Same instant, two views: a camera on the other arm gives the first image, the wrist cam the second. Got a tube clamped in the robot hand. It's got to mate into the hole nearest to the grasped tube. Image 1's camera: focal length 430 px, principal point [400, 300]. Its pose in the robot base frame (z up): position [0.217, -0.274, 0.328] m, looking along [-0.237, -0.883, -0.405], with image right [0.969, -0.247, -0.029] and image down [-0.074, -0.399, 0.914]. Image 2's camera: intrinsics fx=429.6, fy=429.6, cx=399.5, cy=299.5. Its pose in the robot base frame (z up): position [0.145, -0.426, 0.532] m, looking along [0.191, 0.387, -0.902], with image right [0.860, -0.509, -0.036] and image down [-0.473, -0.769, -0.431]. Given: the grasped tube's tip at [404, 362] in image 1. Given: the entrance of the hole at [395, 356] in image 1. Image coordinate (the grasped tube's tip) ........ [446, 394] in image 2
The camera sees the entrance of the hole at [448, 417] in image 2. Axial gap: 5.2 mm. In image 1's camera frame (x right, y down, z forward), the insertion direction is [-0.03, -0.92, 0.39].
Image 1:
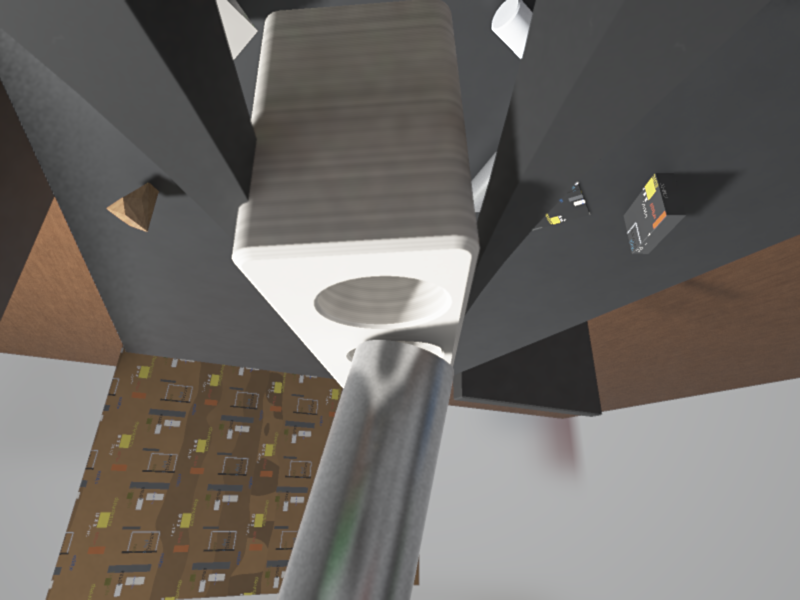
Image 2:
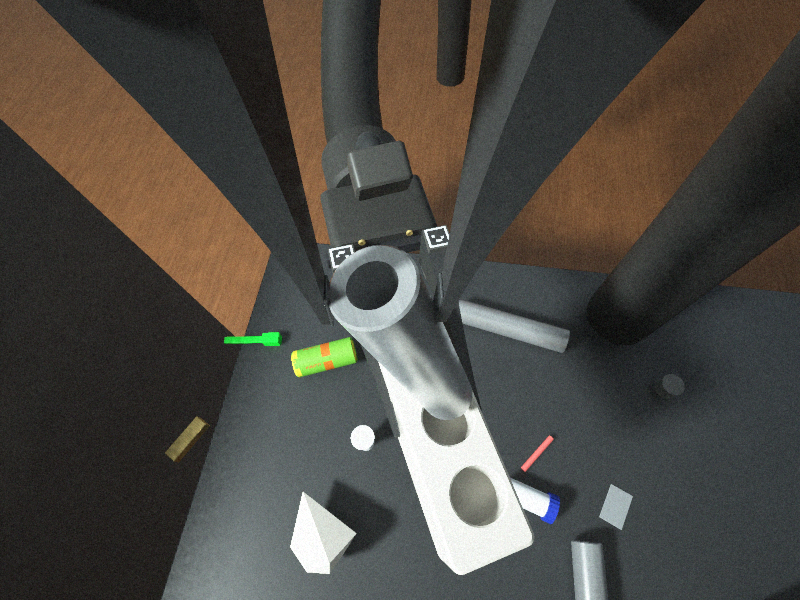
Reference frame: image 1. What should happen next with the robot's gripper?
Tilt the tube's back end 16° right and 5° farther from the camera, pivoting on its leading end. Move the tube 2.6 mm left and 11.6 mm farther from the camera. Then slide it straight in.
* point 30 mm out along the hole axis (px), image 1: [398, 459]
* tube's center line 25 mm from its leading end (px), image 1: [381, 454]
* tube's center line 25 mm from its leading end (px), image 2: [438, 382]
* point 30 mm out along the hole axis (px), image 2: [456, 406]
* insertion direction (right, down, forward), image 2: [-0.02, 0.44, 0.90]
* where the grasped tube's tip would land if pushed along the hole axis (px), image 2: [445, 396]
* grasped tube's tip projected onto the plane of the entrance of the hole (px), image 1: [403, 344]
